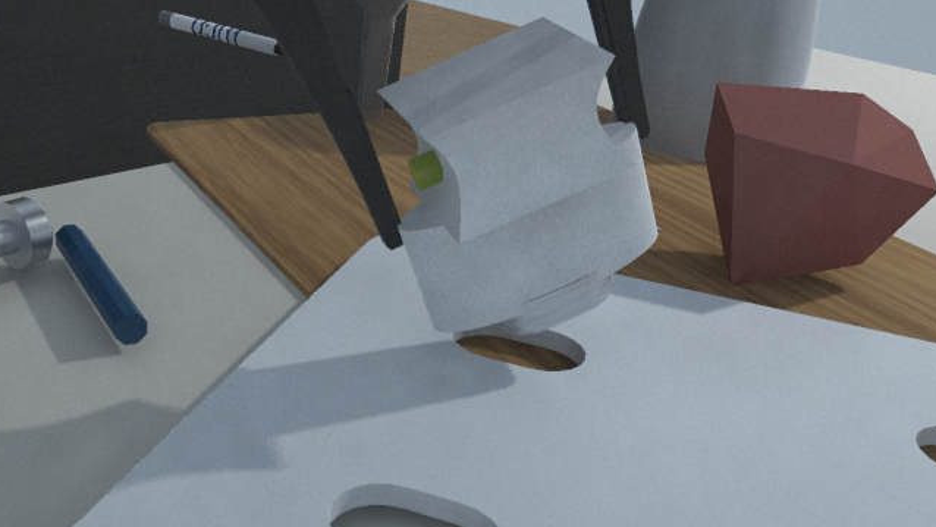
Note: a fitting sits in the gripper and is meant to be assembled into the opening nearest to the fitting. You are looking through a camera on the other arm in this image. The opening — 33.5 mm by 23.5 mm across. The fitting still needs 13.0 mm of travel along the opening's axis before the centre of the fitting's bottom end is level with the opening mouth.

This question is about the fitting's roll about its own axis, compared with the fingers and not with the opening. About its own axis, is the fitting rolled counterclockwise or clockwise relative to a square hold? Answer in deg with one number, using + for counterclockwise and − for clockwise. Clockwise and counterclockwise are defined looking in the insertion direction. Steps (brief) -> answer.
Across its lower end, its midline runs from [494, 326] to [606, 276]
Square in the fingers, that would run from [494, 326] to [606, 276]
So it's rolled about 0°
Final answer: 0
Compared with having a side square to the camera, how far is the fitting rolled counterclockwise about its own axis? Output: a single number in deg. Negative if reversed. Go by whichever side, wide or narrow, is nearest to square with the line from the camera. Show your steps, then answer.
Across its lower end, its midline runs from [494, 326] to [606, 276]
Square to the camera, that would run from [490, 317] to [612, 284]
So it's rolled about 15° counterclockwise
Final answer: 15
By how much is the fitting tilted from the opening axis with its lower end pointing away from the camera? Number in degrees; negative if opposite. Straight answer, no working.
12
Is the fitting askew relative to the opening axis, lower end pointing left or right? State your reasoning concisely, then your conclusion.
Lower end at [550, 301]
50 mm back along its center line: [499, 117]
If it were straight, that would be at [592, 96]
The difference has a component of 86.4 px left
At about 4.64 px/mm, that's 86.4 / 4.64 = 18.6 mm
Its tail end leans asin(18.6 / 50) = 22° that way, so its lower end points right
Final answer: Right
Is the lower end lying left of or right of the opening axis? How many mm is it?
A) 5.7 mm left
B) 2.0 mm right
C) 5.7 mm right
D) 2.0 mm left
C
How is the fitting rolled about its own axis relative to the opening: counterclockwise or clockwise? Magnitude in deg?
Counterclockwise, 35°
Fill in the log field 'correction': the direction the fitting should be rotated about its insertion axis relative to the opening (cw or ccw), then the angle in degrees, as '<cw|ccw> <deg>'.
cw 35
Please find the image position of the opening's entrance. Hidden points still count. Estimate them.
[518, 343]
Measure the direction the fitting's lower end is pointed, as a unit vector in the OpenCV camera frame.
[0.35, 0.77, 0.53]
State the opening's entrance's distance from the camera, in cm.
27.6 cm
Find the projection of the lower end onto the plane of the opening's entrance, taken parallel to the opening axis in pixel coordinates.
[540, 348]
